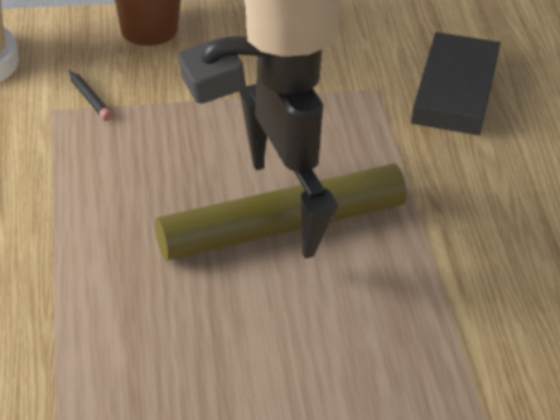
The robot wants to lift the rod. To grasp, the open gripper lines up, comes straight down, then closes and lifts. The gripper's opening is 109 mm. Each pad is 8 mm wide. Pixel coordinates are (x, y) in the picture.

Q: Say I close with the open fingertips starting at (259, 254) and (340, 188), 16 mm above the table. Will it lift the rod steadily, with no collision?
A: No.
